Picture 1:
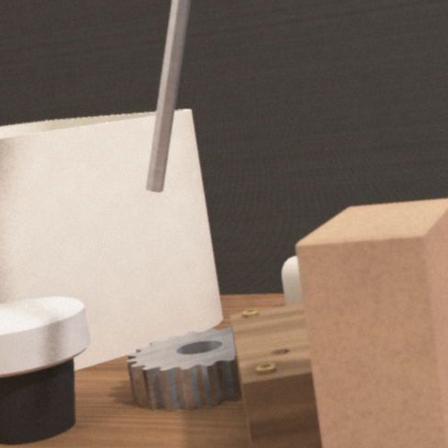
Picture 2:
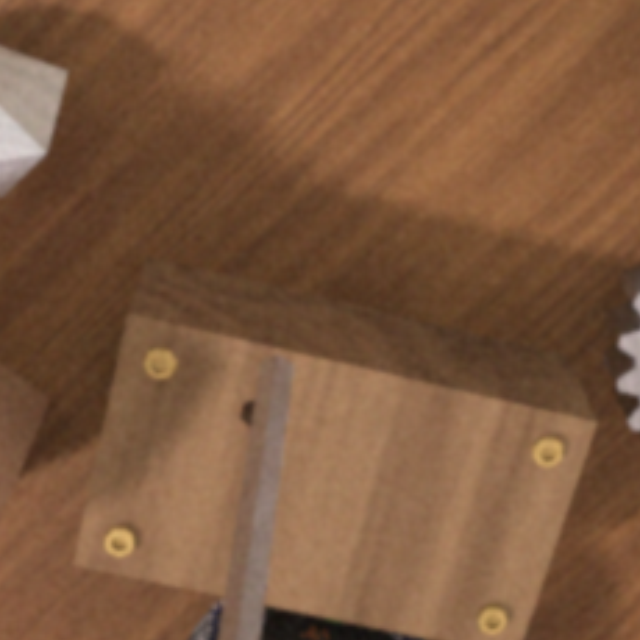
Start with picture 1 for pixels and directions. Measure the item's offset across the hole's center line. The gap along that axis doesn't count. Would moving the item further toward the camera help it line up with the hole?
No
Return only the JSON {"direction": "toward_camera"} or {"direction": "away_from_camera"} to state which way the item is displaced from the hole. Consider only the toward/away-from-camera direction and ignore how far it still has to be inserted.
{"direction": "toward_camera"}
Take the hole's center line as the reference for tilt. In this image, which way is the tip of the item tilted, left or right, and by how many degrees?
Left, 17 degrees
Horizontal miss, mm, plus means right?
-22 mm
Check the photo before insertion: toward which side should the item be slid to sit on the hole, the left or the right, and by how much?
The right, 22 mm
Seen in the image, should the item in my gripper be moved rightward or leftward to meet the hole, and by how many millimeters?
Rightward, 22 mm
